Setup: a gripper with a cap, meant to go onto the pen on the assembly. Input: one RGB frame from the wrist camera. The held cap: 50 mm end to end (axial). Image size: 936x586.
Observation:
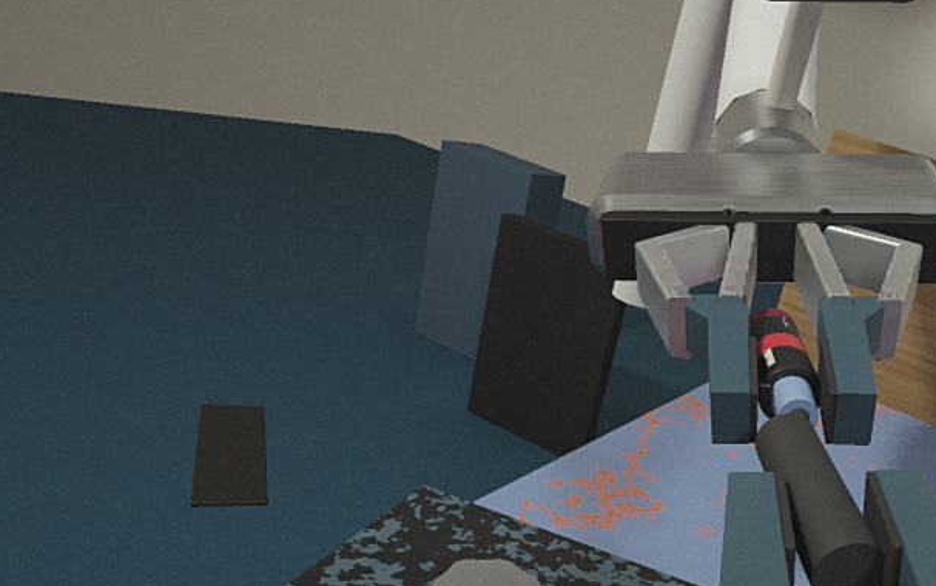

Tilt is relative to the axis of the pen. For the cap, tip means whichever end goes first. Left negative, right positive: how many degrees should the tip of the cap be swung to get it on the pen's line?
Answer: 5.1°

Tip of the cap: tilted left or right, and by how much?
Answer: Left by 5.1°

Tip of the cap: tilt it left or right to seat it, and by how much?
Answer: Right by 5.1°

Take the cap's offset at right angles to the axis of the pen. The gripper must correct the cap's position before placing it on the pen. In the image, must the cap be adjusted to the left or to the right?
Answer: To the right

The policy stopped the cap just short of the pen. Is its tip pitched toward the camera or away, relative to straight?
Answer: Its tip is pitched toward the camera.

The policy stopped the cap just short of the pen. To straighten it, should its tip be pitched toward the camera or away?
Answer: Its tip should be pitched away from the camera.
